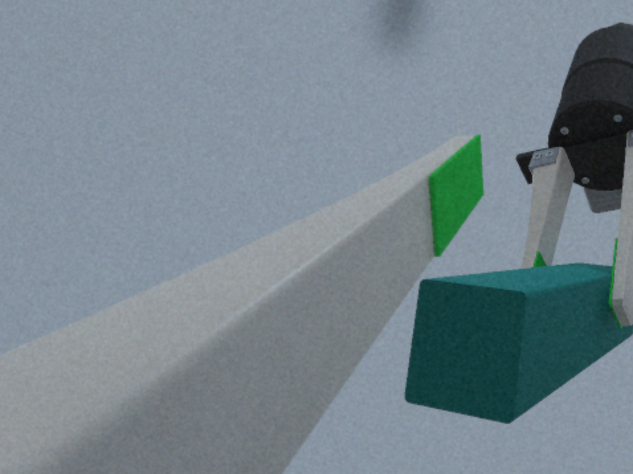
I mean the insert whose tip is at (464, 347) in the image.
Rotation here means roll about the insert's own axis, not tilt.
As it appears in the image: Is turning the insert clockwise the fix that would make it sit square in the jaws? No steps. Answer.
No

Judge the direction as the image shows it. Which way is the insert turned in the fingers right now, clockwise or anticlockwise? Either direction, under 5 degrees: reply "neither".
Clockwise
